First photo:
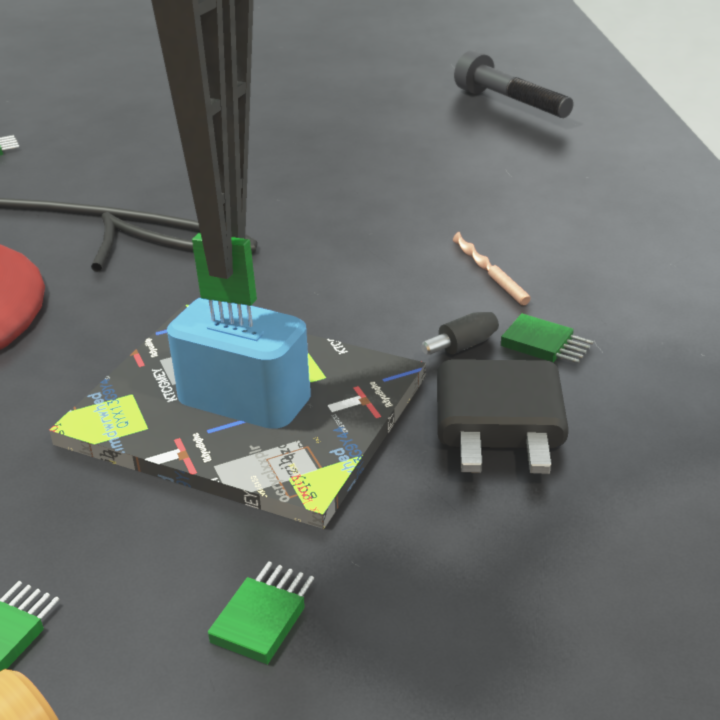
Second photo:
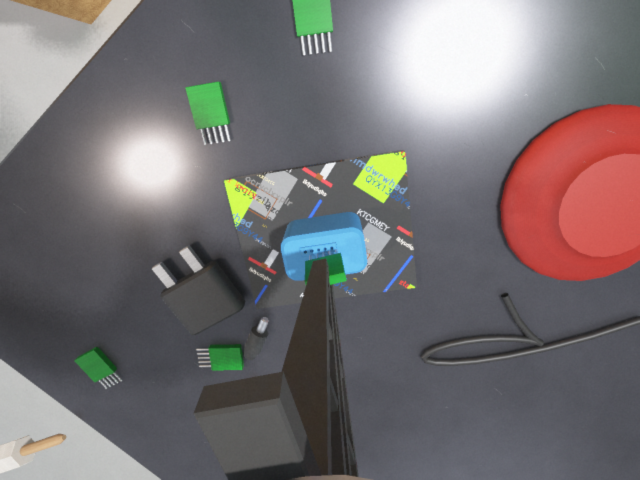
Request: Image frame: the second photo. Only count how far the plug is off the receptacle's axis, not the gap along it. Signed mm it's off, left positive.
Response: -2.6 mm
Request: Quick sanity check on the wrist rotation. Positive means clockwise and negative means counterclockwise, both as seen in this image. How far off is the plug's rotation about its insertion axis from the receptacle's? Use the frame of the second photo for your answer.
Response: -4°
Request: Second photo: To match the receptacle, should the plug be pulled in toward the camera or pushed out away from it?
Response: Pulled in
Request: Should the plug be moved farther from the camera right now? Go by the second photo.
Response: No
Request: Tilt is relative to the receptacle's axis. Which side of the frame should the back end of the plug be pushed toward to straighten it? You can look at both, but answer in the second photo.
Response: Left
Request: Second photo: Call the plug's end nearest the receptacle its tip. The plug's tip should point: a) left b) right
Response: b
